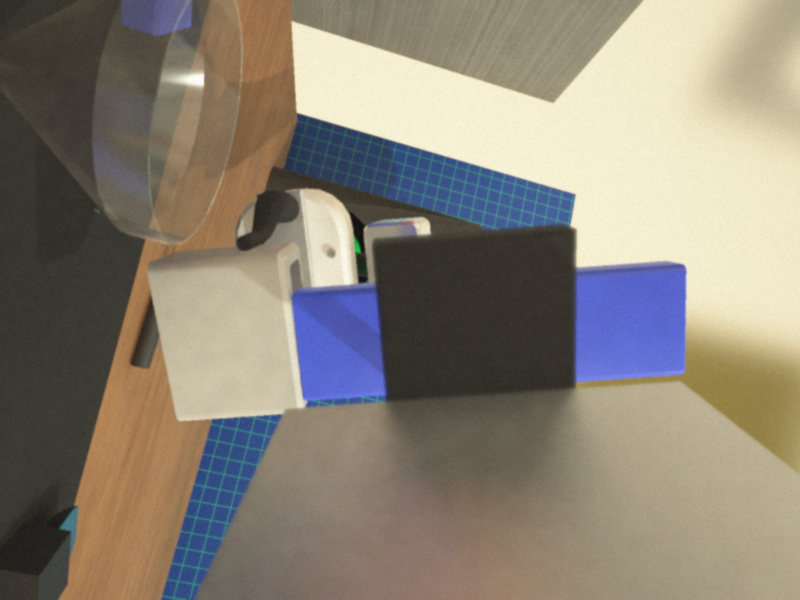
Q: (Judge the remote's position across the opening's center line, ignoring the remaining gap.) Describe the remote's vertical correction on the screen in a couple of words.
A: Move it up
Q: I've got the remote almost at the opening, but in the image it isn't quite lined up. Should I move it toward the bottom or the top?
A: top
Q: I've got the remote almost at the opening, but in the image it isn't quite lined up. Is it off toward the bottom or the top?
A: bottom
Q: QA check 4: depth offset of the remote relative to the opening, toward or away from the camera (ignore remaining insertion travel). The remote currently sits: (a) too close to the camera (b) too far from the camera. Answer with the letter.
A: a
